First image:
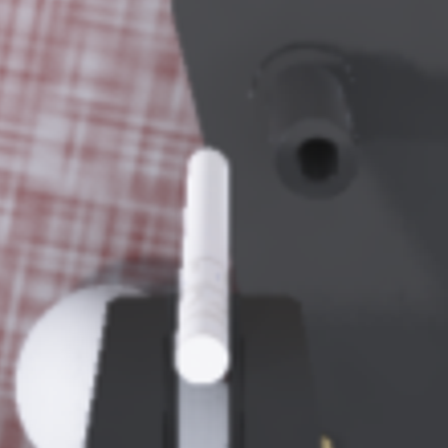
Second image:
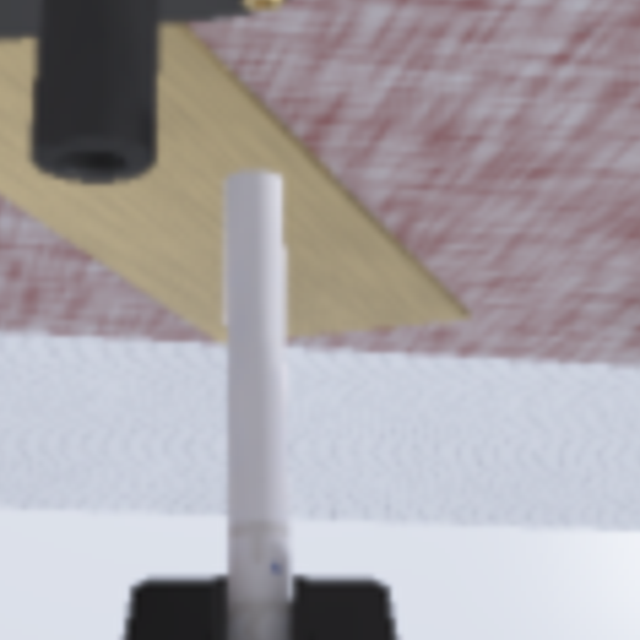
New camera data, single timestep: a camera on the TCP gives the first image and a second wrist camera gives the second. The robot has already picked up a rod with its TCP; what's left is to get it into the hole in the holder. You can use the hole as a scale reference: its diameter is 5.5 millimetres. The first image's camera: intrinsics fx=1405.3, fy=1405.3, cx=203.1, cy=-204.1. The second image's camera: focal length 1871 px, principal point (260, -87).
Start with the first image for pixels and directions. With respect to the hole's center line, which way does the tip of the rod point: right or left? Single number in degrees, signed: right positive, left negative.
1
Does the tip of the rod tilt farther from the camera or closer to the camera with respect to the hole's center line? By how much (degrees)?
1° closer
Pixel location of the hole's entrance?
(317, 159)
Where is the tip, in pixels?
(208, 167)
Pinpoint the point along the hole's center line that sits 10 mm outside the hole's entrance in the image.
(324, 192)
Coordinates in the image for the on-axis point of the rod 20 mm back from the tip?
(205, 243)
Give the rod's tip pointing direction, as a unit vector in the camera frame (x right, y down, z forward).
[0.02, -0.14, 0.99]
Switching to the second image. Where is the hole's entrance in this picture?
(92, 163)
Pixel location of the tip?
(253, 180)
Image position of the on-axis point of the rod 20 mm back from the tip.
(257, 424)
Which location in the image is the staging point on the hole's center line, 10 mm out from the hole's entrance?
(87, 280)
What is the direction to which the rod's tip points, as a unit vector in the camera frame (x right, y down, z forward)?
[-0.02, -0.87, 0.49]
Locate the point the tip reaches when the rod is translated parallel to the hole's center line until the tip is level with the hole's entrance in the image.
(253, 162)
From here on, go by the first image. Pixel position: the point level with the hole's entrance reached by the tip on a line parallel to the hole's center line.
(208, 162)
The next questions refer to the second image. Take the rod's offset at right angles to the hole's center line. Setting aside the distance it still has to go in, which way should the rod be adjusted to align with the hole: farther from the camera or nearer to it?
Farther
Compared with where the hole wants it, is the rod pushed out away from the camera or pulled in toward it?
Pulled in
